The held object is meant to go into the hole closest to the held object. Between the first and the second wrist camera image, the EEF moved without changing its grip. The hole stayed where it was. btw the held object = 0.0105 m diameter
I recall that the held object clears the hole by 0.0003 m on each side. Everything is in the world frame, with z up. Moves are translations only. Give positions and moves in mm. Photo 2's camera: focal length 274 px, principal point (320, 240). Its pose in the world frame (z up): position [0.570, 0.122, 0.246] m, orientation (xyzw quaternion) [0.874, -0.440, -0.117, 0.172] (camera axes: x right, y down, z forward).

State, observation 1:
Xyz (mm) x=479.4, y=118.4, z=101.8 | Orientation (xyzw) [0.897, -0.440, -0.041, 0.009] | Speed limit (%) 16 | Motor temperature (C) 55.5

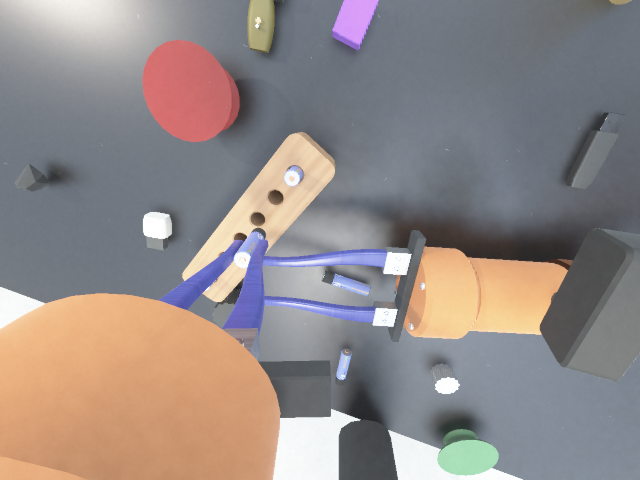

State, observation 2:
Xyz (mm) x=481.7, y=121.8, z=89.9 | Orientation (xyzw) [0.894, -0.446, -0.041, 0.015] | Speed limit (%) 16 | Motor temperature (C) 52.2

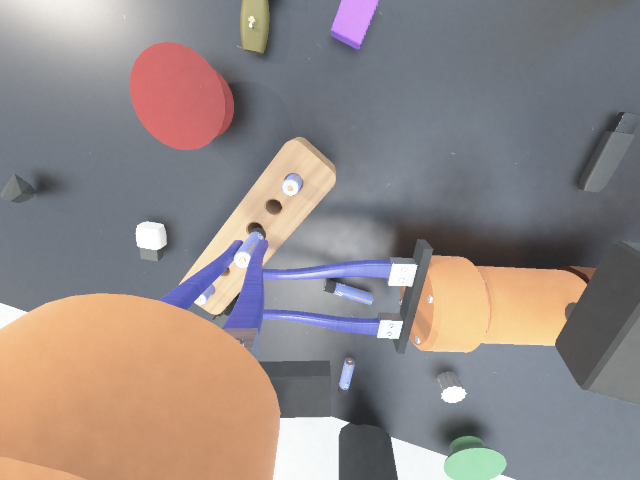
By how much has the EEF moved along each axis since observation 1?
x=2.3, y=3.4, z=-11.9
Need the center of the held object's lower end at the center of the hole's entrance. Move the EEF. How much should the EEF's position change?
x=1.0, y=3.9, z=-0.6
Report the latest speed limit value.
16%
